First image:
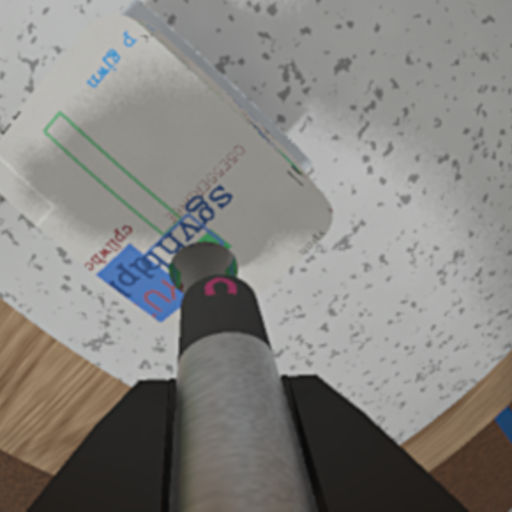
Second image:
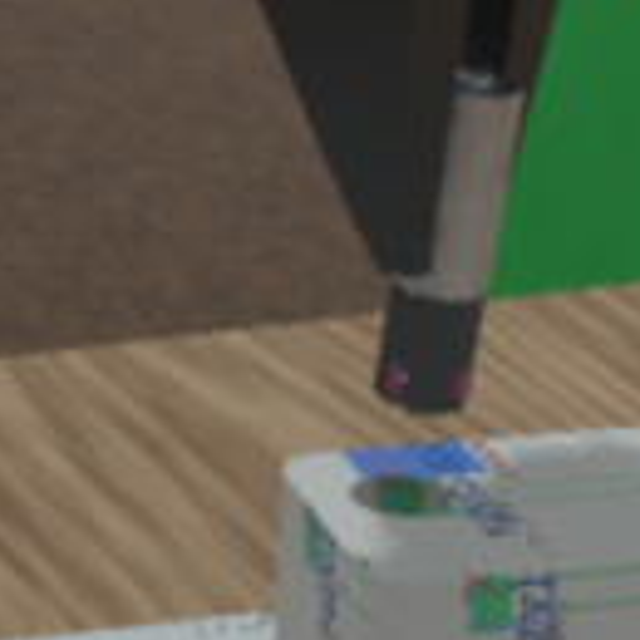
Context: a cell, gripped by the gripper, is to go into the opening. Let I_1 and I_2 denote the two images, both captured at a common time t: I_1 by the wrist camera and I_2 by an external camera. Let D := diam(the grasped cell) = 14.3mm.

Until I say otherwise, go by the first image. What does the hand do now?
Swing the cell's rear end 5.8 degrees to the far side, pivoting on its tip. Move the cell 2.5 mm left and 3.0 mm to the far side. Then push it straight in.
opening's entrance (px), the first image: (203, 271)
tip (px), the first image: (219, 306)
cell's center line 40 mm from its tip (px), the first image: (239, 482)
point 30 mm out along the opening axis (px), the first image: (209, 364)
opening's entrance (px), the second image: (399, 495)
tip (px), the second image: (419, 396)
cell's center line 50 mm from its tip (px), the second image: (475, 81)
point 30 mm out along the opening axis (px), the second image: (412, 310)
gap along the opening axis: 17.7 mm
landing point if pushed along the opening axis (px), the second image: (411, 504)
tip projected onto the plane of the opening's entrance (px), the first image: (214, 259)

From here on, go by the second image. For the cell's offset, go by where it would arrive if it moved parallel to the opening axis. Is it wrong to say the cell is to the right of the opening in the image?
No

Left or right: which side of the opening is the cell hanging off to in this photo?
right

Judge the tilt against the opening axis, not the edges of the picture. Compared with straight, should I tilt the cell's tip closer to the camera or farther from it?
Closer to the camera.
